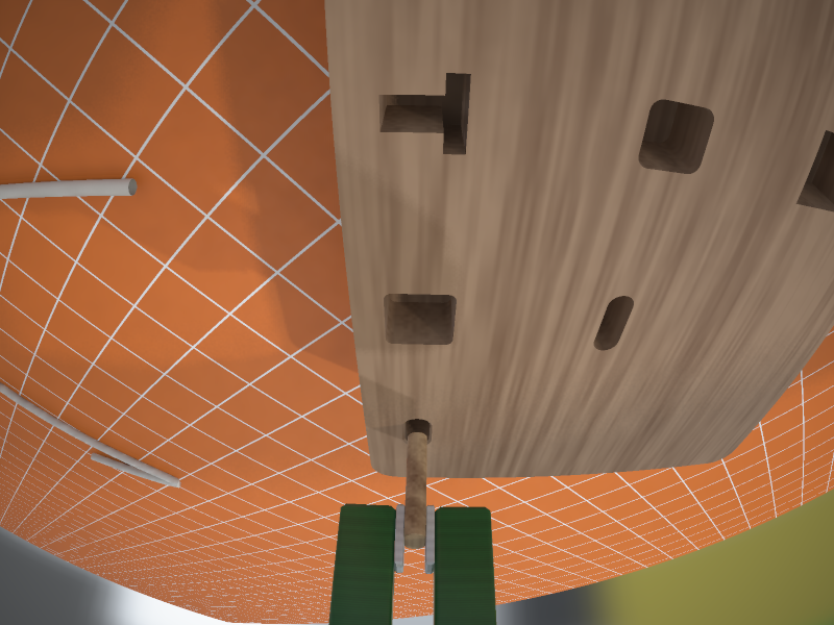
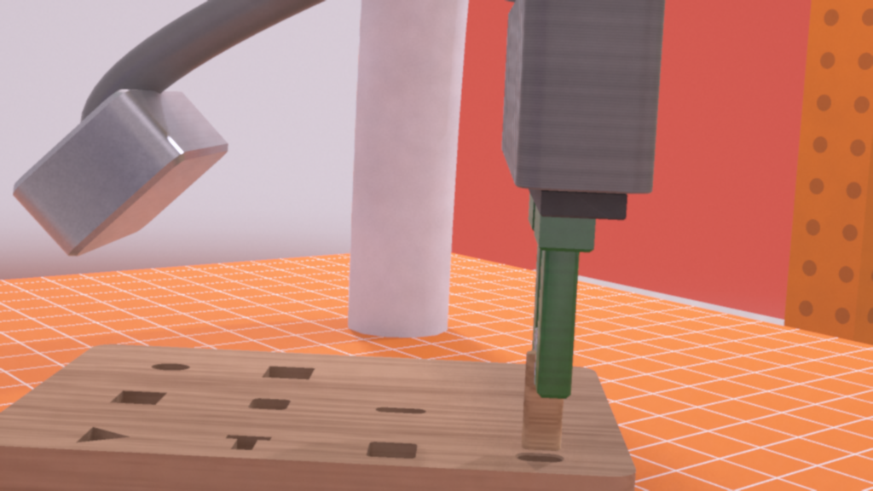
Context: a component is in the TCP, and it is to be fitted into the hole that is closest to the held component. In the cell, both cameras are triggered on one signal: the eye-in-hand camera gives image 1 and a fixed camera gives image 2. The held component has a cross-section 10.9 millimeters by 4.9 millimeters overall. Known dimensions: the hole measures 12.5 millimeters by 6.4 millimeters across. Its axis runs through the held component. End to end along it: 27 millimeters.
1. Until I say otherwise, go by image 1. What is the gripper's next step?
It's lined up and straight, so guide it straight in.
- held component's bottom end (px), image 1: (417, 442)
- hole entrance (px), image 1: (417, 433)
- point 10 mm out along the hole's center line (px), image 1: (416, 467)
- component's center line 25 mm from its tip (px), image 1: (415, 534)
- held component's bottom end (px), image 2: (541, 447)
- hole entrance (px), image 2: (539, 457)
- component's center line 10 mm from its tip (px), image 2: (542, 412)
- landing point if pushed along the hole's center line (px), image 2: (540, 457)
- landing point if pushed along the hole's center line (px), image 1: (417, 433)
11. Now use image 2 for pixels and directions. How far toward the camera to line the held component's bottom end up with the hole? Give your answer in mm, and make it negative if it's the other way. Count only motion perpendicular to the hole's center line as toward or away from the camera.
0
